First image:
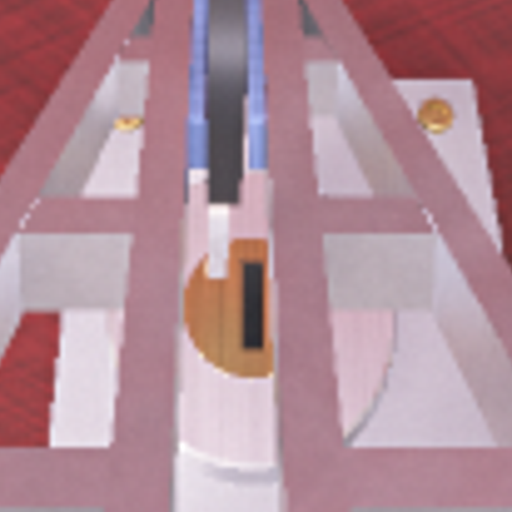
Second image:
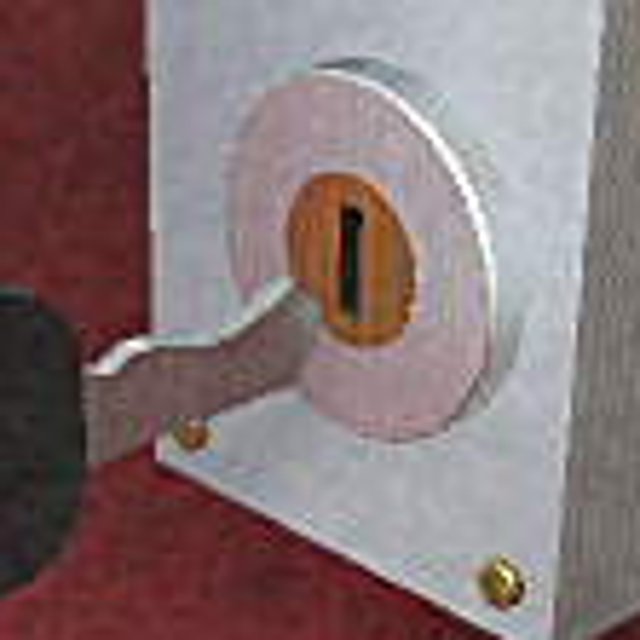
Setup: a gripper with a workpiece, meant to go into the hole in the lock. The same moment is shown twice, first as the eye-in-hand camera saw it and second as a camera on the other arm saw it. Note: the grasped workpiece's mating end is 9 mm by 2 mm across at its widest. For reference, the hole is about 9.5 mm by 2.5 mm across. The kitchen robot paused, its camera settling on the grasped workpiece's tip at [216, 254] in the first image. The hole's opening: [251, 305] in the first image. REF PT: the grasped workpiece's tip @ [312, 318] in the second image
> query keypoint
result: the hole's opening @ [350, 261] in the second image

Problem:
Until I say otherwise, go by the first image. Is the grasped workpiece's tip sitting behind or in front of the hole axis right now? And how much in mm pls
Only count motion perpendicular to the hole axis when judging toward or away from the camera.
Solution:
behind, 1.3 mm

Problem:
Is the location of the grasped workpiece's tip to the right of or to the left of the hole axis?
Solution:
left
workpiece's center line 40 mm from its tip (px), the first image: [226, 14]
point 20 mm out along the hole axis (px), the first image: [253, 204]
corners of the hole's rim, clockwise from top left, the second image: [340, 202], [362, 211], [359, 319], [337, 310]
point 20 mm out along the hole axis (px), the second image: [167, 332]
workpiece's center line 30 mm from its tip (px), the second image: [11, 435]
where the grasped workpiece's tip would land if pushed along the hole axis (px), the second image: [382, 290]
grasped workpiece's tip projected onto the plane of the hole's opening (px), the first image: [217, 292]
